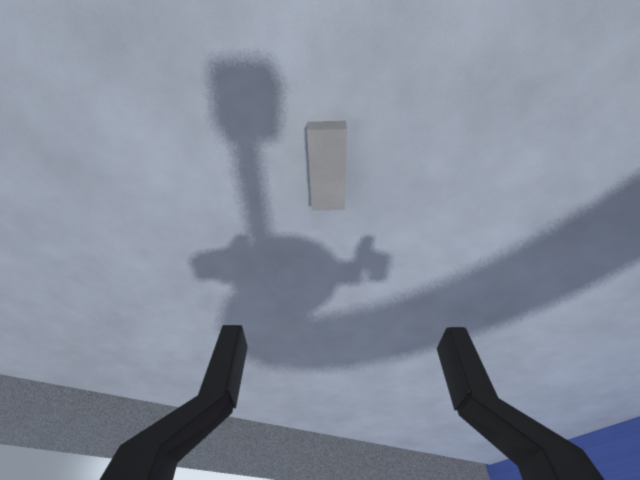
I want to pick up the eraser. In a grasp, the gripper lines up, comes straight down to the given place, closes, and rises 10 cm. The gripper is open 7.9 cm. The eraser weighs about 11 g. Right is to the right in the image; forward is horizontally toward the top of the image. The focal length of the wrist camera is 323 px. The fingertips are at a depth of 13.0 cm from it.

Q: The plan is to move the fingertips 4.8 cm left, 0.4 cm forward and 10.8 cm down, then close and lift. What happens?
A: A finger hits the eraser on the way in.

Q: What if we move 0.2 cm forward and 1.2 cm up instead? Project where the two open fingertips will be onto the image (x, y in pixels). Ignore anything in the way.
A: (238, 361) and (451, 363)

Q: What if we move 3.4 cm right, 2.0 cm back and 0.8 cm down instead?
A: (329, 344) and (500, 346)

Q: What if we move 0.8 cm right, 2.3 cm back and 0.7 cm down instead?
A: (272, 350) and (441, 352)

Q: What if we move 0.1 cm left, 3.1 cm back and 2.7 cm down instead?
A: (262, 321) and (411, 323)

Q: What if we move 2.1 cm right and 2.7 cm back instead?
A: (300, 369) and (472, 370)

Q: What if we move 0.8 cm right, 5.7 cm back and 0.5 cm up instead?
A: (275, 407) and (430, 409)

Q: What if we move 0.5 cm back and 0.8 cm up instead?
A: (243, 360) and (443, 362)

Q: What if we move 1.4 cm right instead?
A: (280, 336) and (476, 338)
